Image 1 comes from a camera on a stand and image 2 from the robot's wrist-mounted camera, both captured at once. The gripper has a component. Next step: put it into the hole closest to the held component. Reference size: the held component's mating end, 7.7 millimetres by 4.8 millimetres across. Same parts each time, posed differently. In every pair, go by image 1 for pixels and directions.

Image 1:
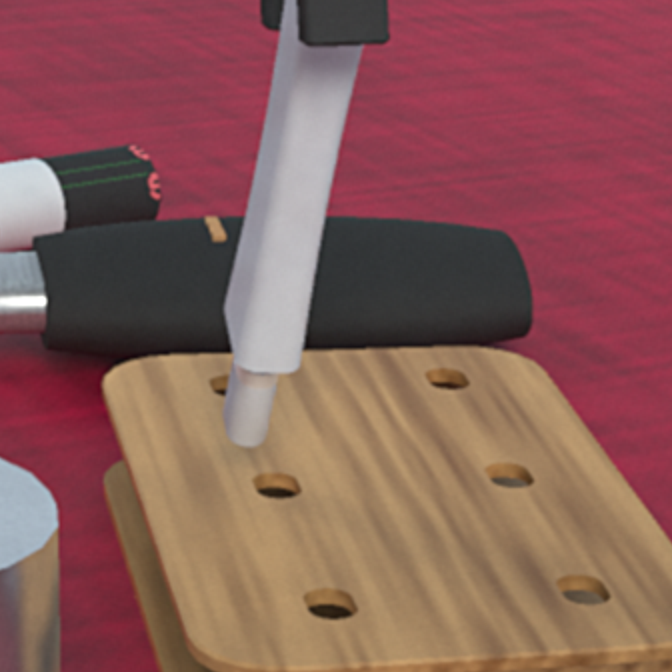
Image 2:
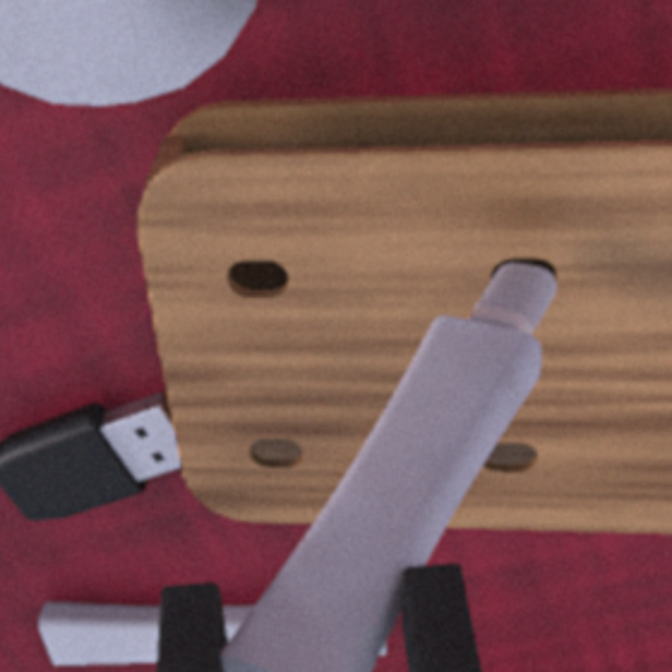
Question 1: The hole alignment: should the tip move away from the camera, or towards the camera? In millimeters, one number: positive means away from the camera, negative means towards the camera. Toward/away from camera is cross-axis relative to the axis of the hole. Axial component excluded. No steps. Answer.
+0.5
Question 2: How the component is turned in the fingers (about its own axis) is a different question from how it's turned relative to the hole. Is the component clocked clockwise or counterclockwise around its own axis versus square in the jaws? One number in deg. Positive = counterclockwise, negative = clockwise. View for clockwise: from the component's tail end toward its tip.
+2.1
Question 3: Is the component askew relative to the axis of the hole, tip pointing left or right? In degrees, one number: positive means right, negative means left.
-8.2
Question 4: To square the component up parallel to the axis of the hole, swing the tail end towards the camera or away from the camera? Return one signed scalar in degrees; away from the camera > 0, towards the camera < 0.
+18.6
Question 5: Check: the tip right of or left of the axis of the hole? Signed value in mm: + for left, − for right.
+4.0
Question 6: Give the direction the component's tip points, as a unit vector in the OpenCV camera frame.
[-0.25, 0.72, 0.65]
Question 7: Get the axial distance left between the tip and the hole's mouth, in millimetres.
7.7

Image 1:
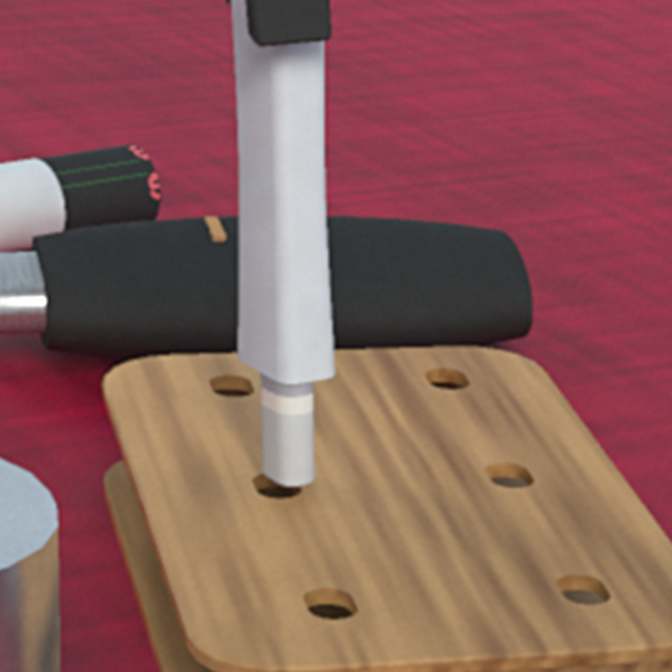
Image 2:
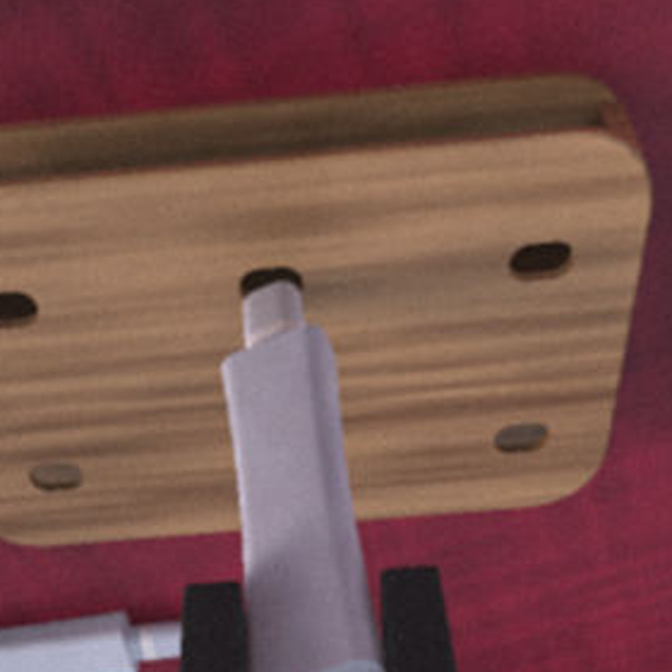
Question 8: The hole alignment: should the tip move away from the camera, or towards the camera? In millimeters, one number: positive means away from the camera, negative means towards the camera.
-0.1
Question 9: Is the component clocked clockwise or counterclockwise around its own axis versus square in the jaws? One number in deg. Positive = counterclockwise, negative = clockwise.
+18.4
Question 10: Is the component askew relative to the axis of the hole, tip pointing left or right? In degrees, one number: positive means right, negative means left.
+2.2
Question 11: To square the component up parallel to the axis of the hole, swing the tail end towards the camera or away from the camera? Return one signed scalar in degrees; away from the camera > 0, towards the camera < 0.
-2.0
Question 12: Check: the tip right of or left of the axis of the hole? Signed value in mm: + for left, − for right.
-1.4
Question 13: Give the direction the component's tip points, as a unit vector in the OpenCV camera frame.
[-0.03, 0.92, 0.38]
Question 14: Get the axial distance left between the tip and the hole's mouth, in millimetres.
1.2
